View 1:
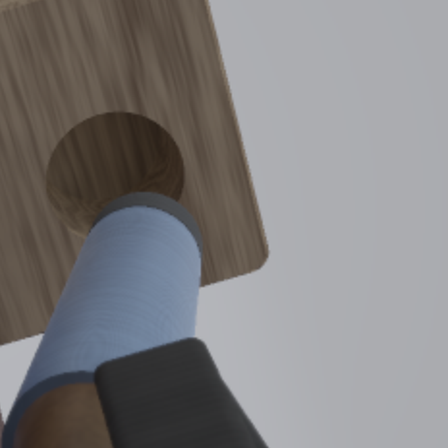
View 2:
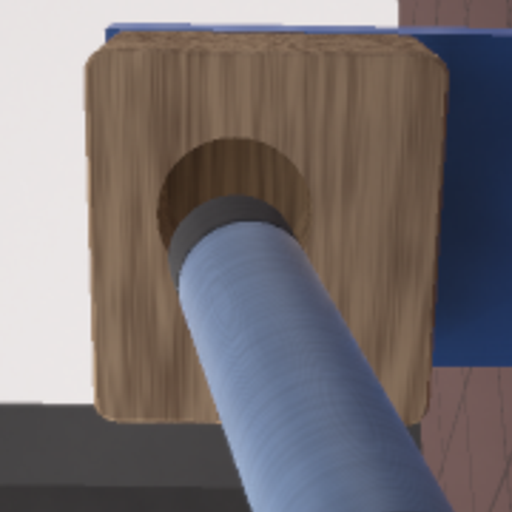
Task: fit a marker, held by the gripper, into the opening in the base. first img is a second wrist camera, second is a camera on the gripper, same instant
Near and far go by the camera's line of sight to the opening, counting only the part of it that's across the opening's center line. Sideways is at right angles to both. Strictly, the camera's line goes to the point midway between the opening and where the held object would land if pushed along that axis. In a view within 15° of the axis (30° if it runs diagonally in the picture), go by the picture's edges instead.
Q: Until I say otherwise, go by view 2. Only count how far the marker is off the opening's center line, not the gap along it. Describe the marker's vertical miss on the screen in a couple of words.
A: Too far up

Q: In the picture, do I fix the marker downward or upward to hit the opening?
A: Fix it downward in the picture.

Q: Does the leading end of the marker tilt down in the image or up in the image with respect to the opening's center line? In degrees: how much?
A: up, 9.6°

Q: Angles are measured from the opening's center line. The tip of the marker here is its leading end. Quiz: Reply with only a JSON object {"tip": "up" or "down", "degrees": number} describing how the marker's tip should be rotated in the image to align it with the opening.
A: {"tip": "down", "degrees": 9.6}
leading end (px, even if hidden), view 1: (145, 245)
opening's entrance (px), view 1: (115, 179)
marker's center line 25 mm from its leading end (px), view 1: (131, 297)
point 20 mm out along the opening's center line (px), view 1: (134, 220)
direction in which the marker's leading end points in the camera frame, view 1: [0.24, -0.24, 0.94]
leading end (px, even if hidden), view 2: (230, 252)
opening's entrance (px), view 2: (234, 215)
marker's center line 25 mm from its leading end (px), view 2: (269, 338)
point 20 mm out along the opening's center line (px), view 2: (232, 246)
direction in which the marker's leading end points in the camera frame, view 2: [-0.20, -0.49, 0.85]
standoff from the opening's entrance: 2.79 cm
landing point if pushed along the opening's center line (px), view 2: (234, 208)
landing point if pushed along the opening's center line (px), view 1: (116, 185)

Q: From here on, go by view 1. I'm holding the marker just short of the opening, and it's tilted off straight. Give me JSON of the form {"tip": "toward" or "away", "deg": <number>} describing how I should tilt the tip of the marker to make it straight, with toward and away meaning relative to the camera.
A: {"tip": "toward", "deg": 11.3}

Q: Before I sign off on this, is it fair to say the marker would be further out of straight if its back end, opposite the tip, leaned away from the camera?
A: No
